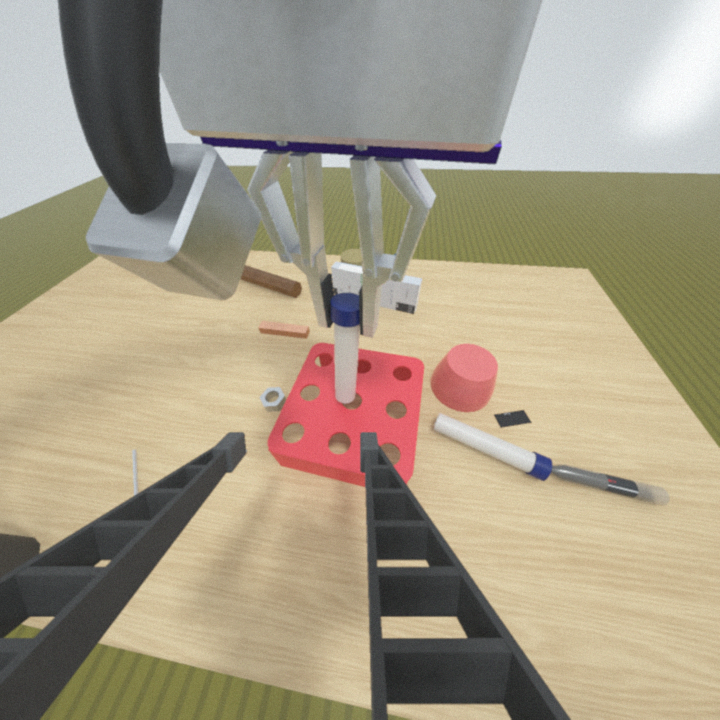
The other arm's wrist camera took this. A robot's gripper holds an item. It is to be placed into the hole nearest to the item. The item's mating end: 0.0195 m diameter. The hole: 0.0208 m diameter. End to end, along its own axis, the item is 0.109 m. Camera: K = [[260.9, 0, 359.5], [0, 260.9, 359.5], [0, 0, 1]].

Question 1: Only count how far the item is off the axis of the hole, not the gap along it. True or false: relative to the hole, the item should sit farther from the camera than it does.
False
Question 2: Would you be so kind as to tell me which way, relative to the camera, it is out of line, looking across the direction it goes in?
Away from the camera
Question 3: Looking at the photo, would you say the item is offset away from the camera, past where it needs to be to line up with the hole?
Yes
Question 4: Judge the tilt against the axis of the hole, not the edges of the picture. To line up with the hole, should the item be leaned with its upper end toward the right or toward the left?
Its upper end should be leaned toward the left.
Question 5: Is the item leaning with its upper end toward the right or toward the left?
Its upper end is leaning toward the right.
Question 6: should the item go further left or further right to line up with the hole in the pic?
further right
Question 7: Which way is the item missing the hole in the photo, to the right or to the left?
It's missing it to the left.
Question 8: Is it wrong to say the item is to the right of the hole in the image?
Yes
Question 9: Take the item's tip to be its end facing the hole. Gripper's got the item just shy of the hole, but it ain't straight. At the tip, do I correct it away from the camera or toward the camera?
Away
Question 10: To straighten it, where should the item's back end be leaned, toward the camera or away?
It should be leaned toward the camera.
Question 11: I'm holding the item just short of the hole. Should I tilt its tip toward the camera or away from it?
Away from the camera.
